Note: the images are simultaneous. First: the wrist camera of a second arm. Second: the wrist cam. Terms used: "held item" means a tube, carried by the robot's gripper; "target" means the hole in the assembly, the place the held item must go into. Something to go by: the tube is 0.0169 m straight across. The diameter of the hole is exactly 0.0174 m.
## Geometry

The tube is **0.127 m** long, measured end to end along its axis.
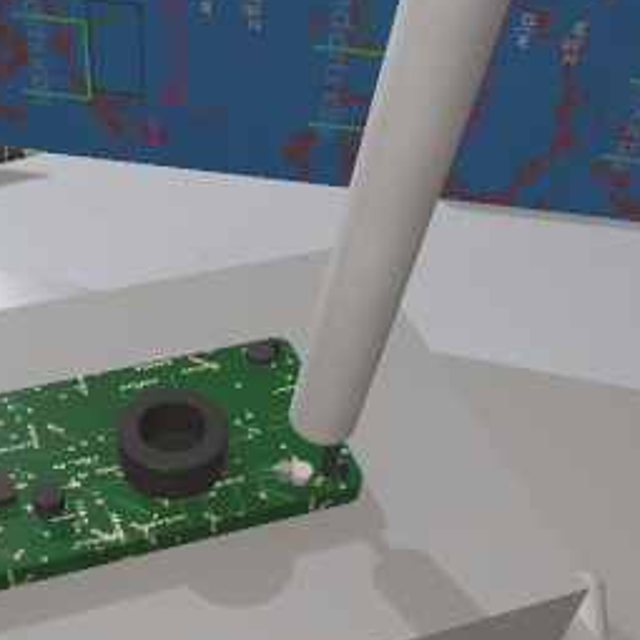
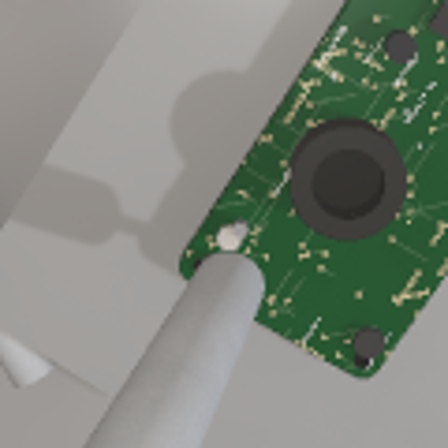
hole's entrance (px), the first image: [172, 426]
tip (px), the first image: [322, 417]
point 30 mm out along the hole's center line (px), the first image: [171, 331]
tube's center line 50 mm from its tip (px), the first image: [372, 260]
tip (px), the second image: [229, 285]
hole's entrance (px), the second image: [348, 184]
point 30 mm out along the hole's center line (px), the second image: [357, 219]
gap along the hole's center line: 3 mm
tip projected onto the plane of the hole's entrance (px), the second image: [229, 281]
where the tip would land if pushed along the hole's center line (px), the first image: [321, 426]
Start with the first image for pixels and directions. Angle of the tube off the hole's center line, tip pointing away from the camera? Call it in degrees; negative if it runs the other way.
4
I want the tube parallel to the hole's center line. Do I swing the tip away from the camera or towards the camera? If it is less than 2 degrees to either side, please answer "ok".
towards
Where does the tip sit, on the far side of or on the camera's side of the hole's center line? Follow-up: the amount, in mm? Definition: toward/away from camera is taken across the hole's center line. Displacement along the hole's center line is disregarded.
far side, 4 mm
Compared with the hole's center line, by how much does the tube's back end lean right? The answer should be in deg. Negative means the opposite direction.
6
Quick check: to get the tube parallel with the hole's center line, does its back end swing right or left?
left
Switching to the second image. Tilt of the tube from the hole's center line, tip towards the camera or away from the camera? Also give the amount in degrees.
away, 1 degree
